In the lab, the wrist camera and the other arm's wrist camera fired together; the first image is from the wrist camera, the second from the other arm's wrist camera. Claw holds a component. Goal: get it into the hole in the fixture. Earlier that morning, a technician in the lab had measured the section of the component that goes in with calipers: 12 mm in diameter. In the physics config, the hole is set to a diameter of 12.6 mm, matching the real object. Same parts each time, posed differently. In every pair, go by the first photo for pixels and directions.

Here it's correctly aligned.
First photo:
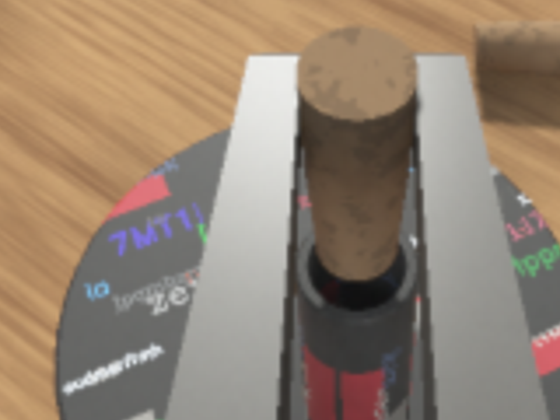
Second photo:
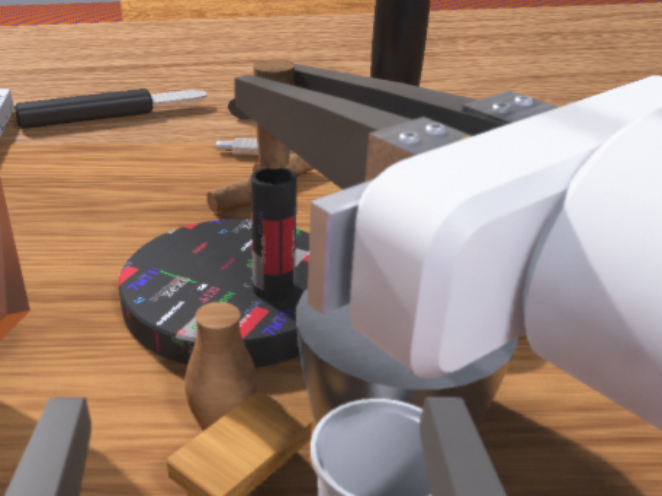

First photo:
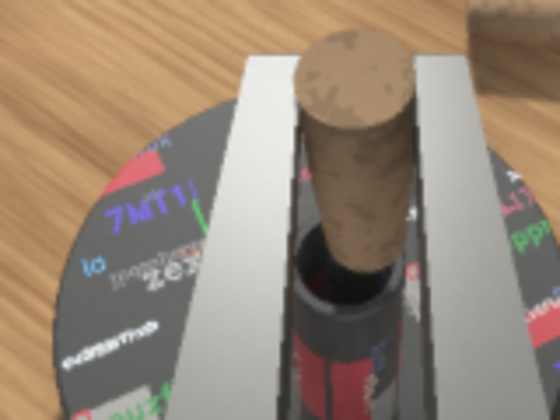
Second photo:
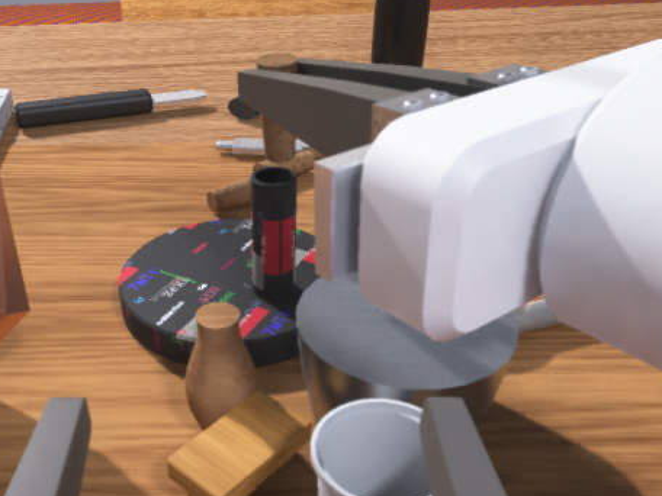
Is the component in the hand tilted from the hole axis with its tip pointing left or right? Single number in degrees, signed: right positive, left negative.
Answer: 3

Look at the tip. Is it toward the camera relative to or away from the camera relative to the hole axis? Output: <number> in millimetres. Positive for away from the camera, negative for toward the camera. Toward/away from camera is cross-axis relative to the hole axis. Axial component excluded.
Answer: 0.2

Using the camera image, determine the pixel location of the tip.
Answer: [366, 234]

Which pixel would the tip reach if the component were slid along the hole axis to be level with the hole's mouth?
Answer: [366, 258]

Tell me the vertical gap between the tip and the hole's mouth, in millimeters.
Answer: 6.1 mm

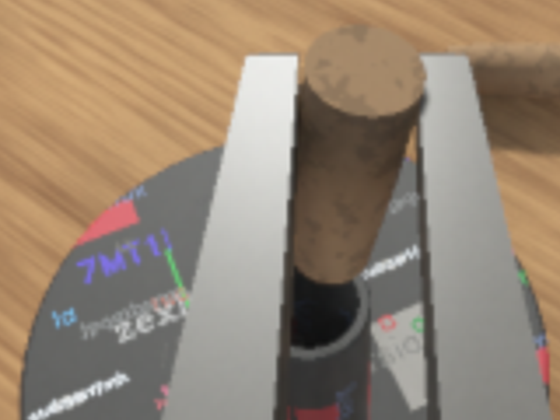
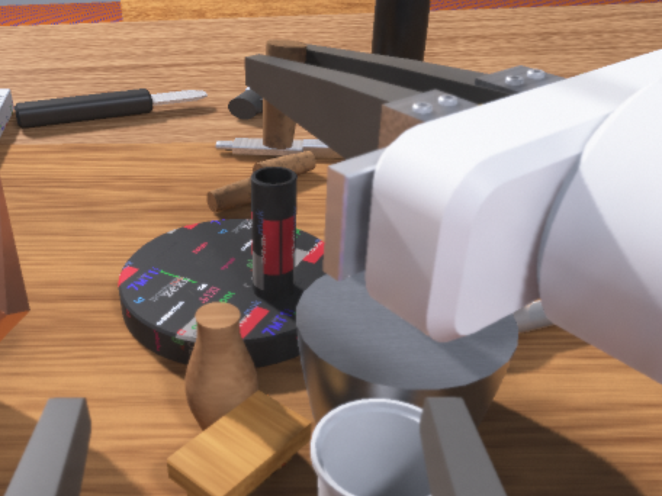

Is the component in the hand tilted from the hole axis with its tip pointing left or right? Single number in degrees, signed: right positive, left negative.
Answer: -8

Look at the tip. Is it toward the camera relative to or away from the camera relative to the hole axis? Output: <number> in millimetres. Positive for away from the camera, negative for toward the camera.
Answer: 1.5

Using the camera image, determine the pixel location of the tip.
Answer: [330, 247]

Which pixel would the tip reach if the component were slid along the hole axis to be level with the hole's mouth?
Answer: [331, 289]

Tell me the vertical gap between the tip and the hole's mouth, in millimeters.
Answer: 9.8 mm

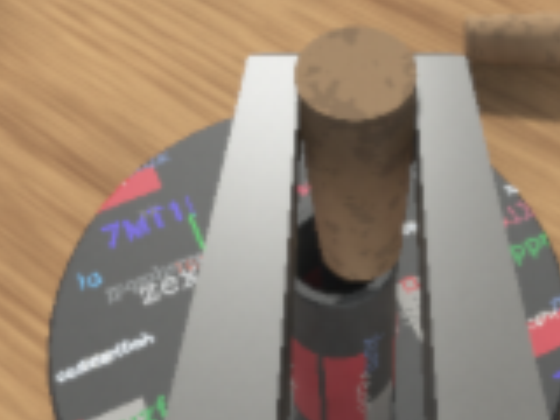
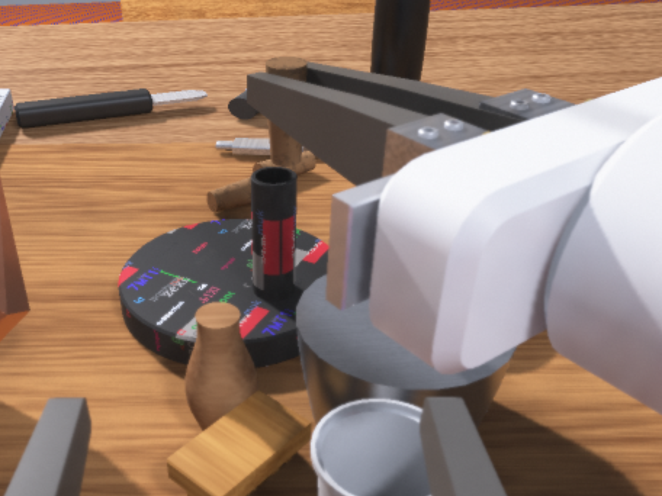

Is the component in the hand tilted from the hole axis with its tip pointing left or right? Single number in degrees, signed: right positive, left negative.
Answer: 1

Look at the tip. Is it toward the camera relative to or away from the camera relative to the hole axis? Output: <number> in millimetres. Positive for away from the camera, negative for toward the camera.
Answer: -2.6

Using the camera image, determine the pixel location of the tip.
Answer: [361, 243]

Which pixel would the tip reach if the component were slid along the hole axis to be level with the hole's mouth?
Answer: [361, 268]

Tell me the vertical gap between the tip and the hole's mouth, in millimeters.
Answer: 5.6 mm

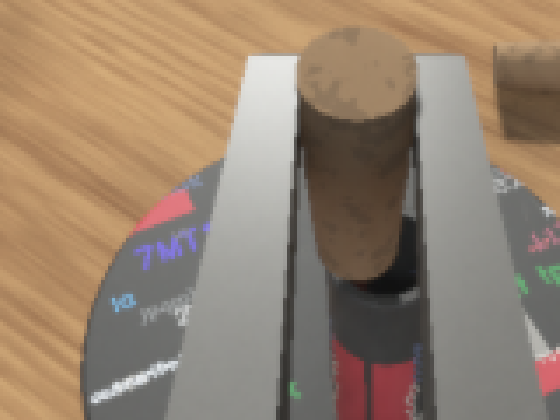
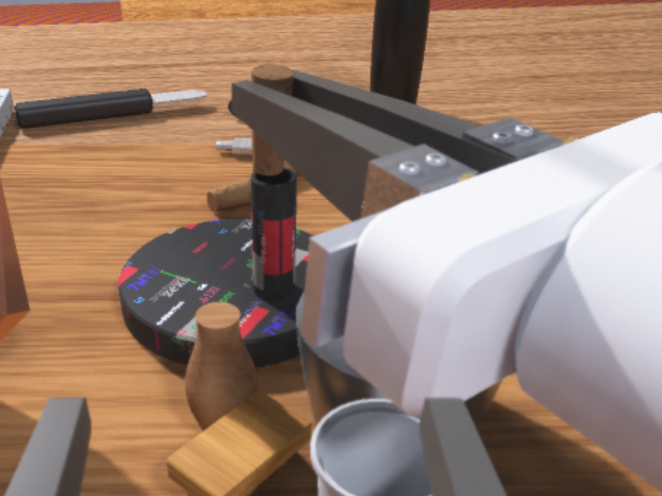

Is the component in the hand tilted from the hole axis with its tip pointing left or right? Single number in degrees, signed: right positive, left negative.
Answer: -1

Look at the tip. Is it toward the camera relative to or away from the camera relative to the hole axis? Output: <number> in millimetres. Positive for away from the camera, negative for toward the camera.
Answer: -1.8

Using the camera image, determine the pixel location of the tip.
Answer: [356, 243]

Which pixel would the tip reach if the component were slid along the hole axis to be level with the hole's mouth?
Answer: [357, 264]

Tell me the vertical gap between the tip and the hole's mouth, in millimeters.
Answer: 4.3 mm
